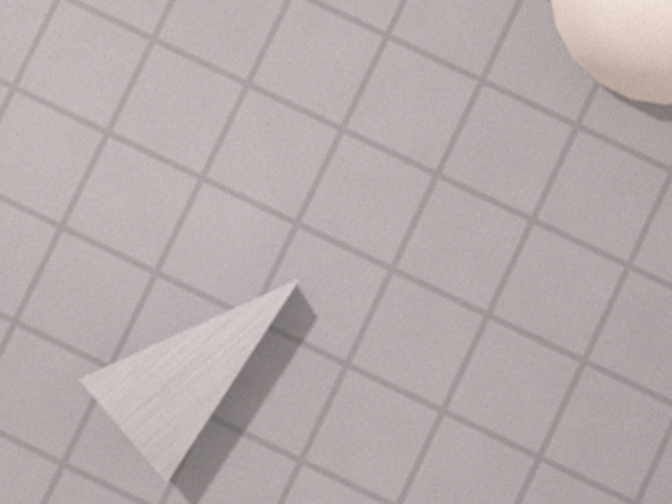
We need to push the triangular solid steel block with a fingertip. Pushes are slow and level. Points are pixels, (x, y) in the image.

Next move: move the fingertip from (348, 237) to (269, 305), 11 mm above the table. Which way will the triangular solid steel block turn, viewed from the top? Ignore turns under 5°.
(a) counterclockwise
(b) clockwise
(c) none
c
